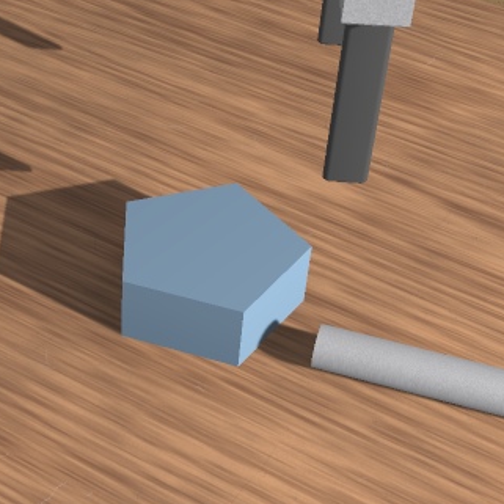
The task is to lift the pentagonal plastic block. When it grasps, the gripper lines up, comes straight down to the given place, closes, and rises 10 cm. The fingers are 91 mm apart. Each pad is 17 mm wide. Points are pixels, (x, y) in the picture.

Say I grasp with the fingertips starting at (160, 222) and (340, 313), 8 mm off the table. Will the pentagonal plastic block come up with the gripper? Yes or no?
Yes
